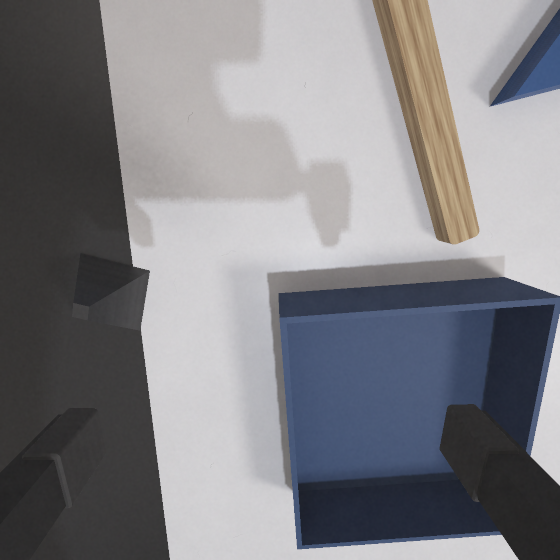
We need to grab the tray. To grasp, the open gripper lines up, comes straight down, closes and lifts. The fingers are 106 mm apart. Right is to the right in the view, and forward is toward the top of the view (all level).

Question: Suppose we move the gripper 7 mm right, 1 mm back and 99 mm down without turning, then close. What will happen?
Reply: A finger hits the tray on the way in.

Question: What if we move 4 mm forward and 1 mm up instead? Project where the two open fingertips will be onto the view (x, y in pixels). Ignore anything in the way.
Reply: (98, 422) and (446, 418)

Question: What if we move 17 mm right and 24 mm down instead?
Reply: (181, 383) and (451, 381)

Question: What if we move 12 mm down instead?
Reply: (120, 405) and (422, 402)

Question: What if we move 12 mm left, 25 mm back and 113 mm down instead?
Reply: (181, 337) and (332, 336)
